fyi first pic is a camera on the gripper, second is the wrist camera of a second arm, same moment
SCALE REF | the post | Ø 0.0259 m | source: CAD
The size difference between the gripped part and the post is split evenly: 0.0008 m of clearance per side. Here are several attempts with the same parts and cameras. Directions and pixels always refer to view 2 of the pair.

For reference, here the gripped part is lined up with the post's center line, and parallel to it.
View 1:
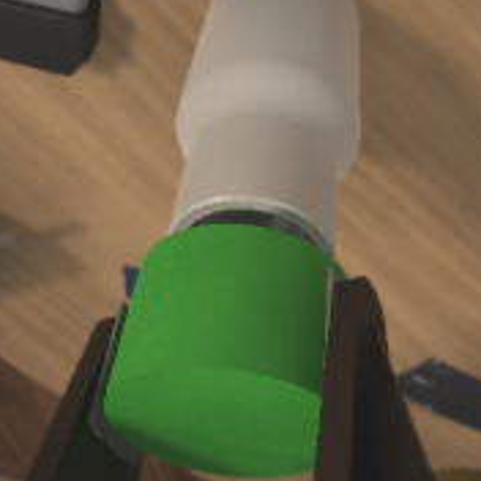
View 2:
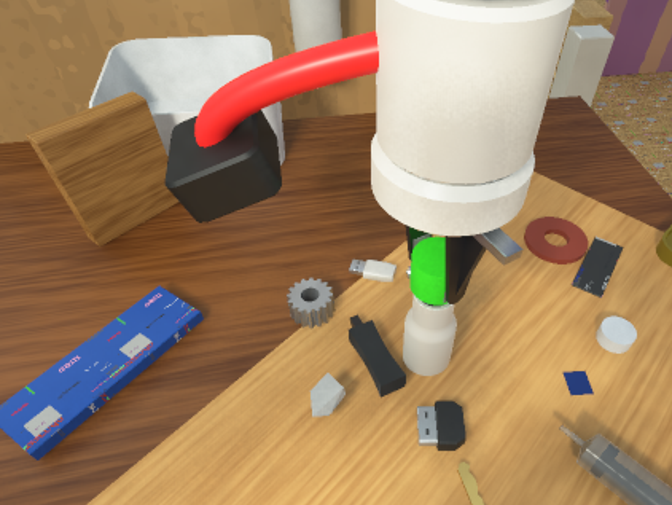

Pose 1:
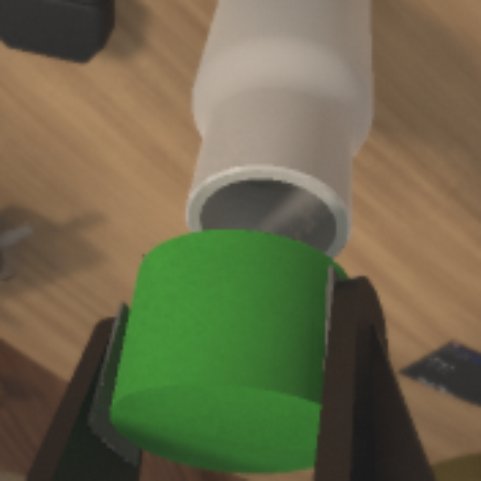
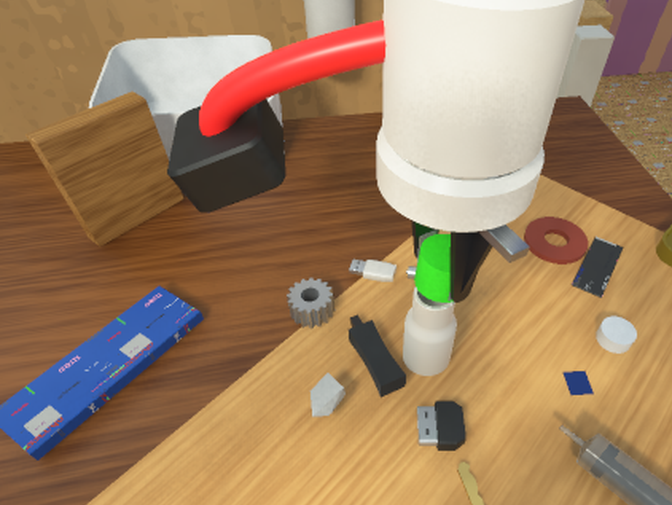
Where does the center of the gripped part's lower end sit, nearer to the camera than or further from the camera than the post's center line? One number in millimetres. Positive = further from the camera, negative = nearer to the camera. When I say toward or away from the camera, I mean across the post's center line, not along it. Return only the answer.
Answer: -2
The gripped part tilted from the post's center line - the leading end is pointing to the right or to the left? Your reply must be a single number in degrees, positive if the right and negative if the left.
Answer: -4.4
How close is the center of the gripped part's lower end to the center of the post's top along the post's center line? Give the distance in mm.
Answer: 12 mm

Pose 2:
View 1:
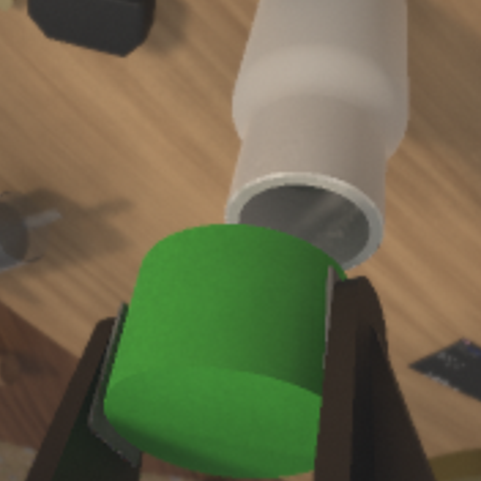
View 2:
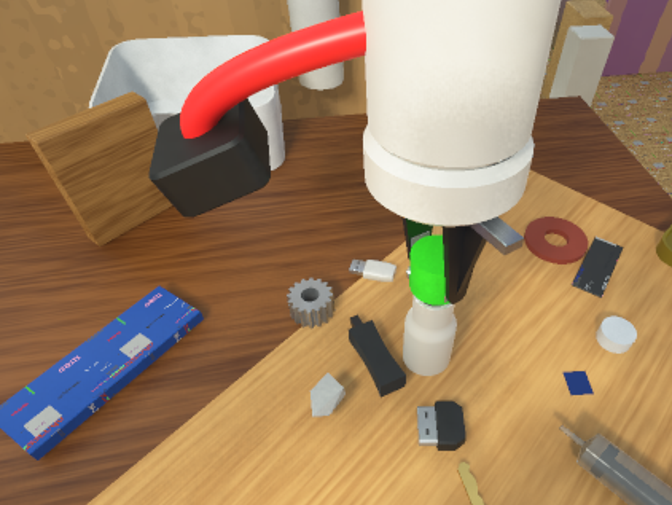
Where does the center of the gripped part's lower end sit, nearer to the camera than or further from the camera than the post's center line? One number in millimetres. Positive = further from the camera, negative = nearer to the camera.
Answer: -7
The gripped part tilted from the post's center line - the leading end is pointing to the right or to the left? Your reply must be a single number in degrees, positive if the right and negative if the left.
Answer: 2.0
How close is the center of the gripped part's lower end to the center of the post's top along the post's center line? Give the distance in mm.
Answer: 16 mm

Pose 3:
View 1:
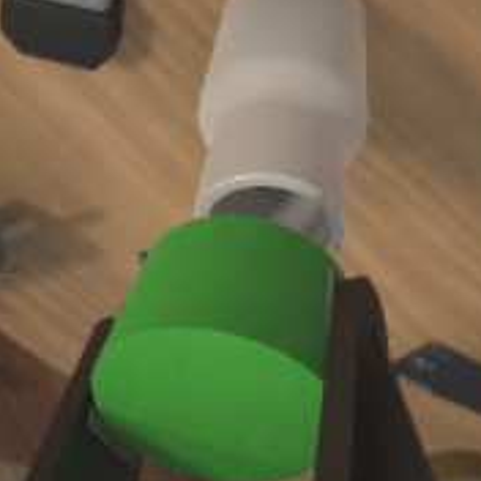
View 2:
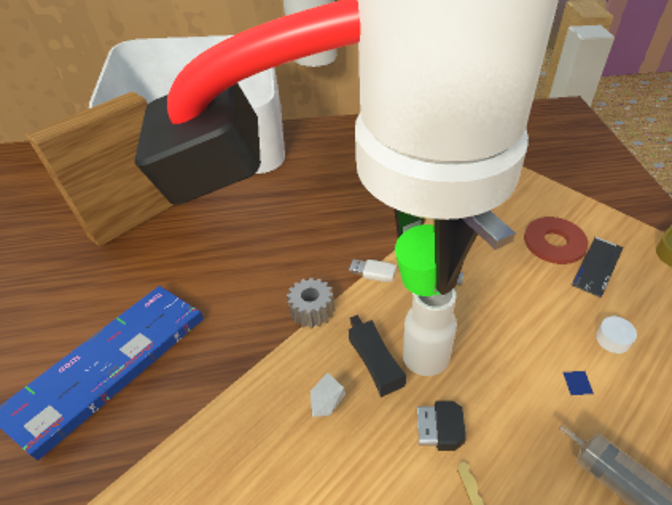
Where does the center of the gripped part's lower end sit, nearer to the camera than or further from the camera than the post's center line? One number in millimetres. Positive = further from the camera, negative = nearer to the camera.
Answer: -3
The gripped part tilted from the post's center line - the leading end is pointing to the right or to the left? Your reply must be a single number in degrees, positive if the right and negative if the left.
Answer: 9.3
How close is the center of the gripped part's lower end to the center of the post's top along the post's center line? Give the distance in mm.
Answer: 20 mm
